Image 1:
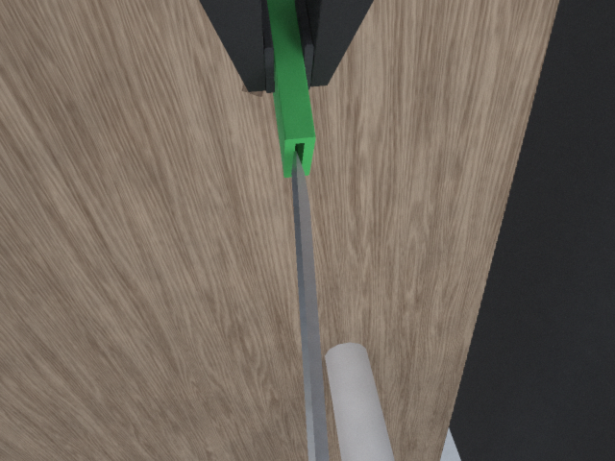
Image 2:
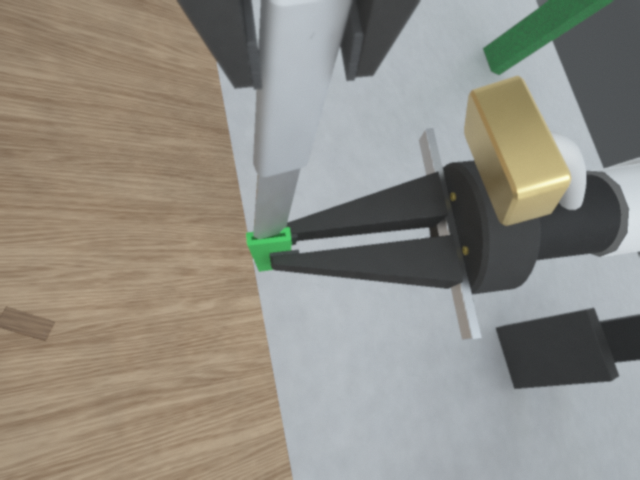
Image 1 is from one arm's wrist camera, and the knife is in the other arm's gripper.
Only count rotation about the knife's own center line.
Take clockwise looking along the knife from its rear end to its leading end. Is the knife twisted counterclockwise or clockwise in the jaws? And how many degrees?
Counterclockwise, 13°
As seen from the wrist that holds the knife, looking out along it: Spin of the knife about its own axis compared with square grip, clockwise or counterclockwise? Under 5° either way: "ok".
Counterclockwise
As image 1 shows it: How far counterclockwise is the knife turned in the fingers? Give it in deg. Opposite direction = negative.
13
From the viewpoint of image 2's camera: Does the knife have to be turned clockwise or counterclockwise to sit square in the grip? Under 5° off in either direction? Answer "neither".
Clockwise
